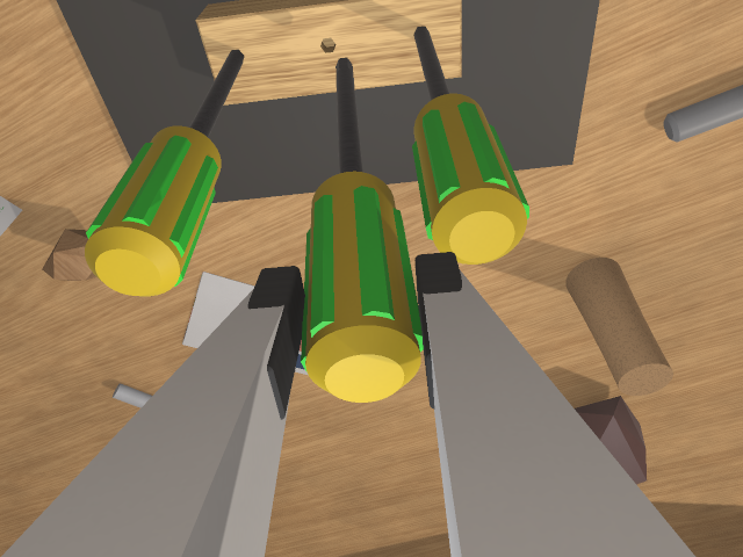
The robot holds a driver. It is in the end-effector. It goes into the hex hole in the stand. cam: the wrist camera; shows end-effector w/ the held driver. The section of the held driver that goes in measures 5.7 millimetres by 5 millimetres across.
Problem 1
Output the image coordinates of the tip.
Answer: (344, 65)
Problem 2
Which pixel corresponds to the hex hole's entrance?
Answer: (328, 45)
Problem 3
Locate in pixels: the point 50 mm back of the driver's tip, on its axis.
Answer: (348, 134)
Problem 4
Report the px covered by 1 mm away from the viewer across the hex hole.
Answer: 2.8
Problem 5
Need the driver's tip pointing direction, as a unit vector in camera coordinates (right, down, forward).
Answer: [-0.06, -0.68, 0.73]
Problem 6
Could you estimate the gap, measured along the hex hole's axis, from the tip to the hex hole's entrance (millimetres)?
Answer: 22 mm
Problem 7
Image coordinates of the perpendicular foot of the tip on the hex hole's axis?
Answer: (325, 66)
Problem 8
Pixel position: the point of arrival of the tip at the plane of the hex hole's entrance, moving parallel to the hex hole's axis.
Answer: (345, 43)
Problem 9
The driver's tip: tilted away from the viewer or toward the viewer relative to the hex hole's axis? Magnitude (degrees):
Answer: Toward, 1 degree
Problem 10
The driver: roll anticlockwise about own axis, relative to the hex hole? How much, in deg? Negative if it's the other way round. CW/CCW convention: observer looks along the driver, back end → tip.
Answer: 0
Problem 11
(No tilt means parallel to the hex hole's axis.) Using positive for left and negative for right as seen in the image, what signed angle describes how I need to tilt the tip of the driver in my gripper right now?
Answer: -3°
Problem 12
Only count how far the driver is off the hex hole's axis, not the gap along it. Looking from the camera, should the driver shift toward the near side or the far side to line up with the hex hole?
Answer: Far side
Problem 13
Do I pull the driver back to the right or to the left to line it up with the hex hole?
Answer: left
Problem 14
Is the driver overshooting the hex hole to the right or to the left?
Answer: right
